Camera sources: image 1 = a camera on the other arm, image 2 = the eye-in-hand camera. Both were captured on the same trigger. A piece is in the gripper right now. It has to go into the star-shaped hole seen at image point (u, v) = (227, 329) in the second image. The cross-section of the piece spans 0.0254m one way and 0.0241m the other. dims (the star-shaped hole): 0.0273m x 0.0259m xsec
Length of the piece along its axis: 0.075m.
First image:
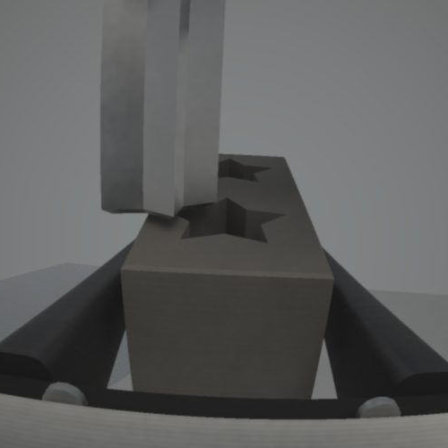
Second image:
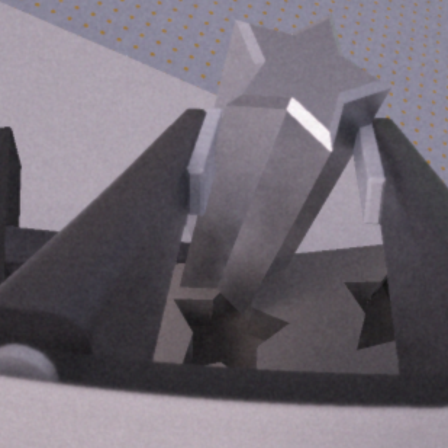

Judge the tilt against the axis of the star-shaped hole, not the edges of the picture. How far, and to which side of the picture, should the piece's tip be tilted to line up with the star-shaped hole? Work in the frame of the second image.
6° to the right
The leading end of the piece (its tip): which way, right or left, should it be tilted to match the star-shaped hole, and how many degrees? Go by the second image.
Right, 6°
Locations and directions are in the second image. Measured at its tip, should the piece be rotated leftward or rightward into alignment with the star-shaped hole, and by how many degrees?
Rightward, 6°
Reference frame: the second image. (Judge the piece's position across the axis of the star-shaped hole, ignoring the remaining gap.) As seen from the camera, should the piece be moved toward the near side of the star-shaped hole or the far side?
near
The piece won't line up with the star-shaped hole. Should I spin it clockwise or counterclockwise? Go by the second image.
Spin it 11° counterclockwise.
